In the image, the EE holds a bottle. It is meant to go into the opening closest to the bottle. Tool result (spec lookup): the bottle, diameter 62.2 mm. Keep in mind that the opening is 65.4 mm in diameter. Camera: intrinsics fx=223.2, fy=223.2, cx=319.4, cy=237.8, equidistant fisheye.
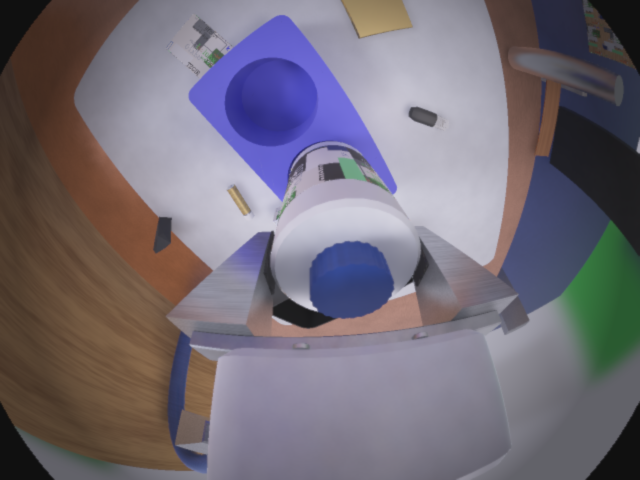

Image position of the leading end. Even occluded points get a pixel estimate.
x=330, y=180
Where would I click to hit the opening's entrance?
x=328, y=179
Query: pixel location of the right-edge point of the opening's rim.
x=369, y=175
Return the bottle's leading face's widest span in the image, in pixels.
76 px
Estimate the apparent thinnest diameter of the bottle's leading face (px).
69 px
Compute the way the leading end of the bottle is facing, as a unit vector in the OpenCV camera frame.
[-0.03, -0.59, 0.81]
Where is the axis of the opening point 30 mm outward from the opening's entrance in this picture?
x=331, y=200
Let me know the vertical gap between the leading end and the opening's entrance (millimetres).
6.0 mm
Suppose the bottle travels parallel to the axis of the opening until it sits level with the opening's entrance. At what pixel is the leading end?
x=330, y=177
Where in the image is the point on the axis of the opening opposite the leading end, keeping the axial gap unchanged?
x=329, y=183
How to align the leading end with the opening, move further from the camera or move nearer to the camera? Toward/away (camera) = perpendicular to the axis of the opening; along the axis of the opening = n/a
Further
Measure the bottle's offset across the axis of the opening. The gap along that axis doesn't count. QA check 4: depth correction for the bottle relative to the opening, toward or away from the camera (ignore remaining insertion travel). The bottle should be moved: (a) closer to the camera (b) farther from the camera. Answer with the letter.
b
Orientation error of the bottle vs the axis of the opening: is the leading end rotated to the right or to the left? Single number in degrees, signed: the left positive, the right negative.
1
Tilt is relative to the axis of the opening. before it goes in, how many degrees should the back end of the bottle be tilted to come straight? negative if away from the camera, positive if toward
-7°
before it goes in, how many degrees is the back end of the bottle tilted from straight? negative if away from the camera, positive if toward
+7°
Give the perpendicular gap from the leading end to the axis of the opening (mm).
2.6 mm
